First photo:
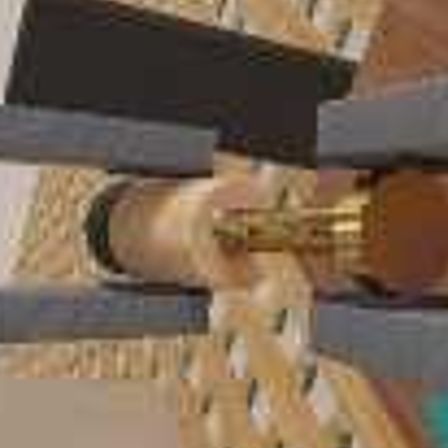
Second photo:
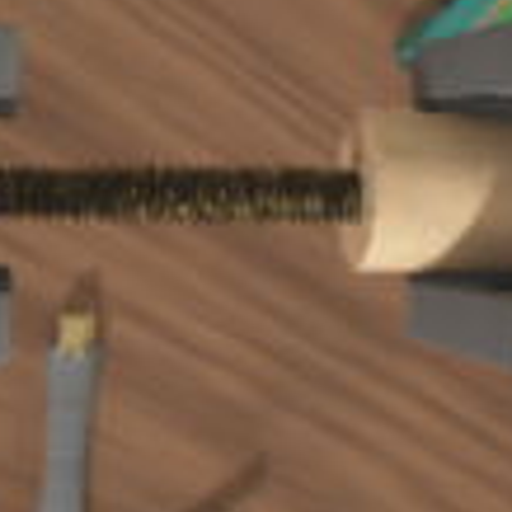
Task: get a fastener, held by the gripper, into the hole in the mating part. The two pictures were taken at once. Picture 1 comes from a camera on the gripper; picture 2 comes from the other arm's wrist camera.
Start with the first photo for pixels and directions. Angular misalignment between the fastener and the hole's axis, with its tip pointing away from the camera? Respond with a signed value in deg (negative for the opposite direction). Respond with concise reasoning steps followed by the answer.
If it were straight, the fastener would be seen about 32° from end-on
It's seen about 29° from end-on
Its back end leans 32 - 29 = 3° toward the camera, so its tip points away from the camera
Answer: 3
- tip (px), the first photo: (227, 229)
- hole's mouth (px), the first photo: (239, 234)
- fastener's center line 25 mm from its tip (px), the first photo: (300, 230)
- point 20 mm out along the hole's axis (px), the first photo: (301, 237)
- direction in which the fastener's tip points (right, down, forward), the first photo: [-0.57, -0.01, 0.82]
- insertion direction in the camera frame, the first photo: [-0.61, -0.03, 0.79]
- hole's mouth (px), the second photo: (355, 189)
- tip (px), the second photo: (358, 195)
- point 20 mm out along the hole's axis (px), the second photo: (207, 185)
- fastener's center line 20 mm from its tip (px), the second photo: (208, 194)
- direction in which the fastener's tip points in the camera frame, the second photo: [0.93, 0.01, 0.36]
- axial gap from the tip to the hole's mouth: 0.3 mm
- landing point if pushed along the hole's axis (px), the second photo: (361, 195)
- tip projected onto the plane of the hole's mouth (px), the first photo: (226, 229)
